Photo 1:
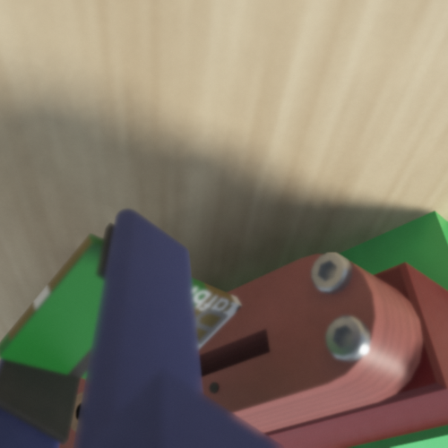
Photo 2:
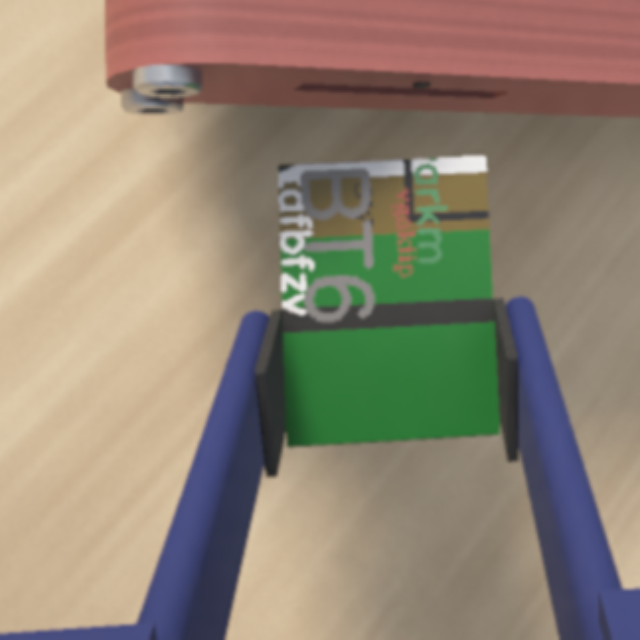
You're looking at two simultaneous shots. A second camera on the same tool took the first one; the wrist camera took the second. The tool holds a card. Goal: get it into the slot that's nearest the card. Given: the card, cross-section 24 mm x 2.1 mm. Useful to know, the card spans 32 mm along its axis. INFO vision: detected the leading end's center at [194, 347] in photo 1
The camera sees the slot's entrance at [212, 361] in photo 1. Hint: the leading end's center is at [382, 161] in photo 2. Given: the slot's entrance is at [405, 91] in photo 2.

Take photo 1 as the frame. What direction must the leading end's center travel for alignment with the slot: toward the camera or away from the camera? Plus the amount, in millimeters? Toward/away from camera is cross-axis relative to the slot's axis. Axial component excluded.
3.1 mm away

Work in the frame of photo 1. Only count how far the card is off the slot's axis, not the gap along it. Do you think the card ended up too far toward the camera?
Yes

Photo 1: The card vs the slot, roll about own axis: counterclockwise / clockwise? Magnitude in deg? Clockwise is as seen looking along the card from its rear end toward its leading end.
23 deg counterclockwise

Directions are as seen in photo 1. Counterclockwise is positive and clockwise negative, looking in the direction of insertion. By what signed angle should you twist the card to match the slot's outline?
-23°

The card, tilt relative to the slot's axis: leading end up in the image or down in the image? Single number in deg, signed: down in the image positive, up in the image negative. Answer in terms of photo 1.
0
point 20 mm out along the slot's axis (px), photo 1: [133, 336]
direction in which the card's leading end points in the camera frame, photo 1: [0.71, 0.37, 0.59]
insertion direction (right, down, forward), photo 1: [0.71, 0.37, 0.59]
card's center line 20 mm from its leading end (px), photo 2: [389, 333]
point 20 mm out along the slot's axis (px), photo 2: [412, 258]
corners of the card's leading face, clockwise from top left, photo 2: [277, 164], [485, 155], [484, 157], [280, 166]
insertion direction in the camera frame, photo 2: [-0.05, -0.99, 0.10]
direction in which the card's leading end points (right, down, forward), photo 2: [-0.05, -0.99, 0.10]
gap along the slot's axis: 8.5 mm
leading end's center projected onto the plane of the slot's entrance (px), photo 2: [379, 89]
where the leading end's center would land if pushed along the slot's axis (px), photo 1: [226, 358]
